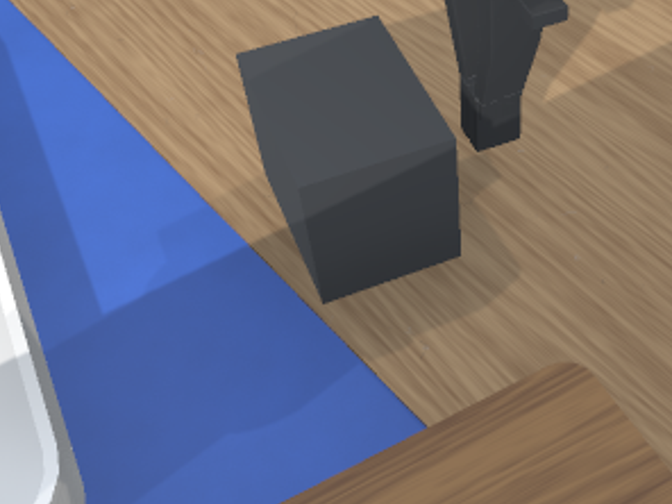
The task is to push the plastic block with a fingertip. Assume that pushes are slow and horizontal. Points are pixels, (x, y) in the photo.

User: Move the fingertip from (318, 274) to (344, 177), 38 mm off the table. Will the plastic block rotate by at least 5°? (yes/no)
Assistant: no
